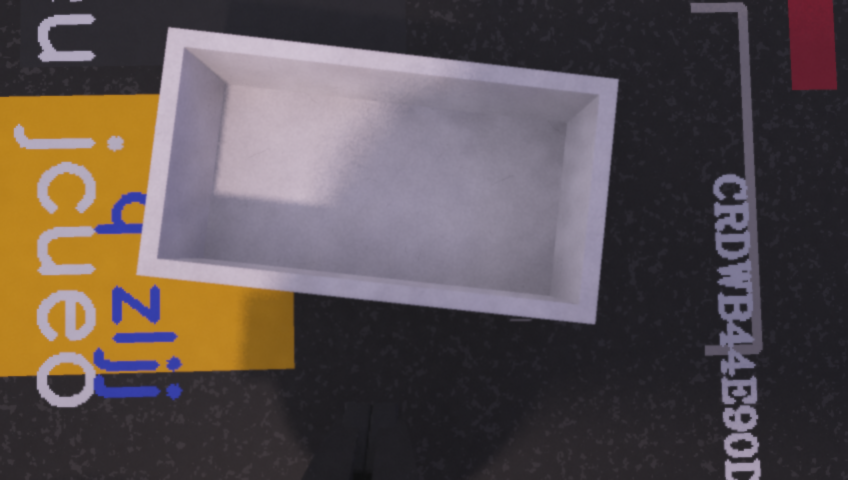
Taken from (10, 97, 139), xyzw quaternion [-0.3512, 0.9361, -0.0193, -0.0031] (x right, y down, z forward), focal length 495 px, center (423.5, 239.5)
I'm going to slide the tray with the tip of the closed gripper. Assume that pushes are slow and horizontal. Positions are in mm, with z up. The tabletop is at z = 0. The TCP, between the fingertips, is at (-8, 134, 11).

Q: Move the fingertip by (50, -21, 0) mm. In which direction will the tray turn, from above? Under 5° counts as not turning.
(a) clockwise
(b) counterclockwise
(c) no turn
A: a

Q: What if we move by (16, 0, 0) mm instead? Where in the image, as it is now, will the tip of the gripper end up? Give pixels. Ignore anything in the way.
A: (323, 370)
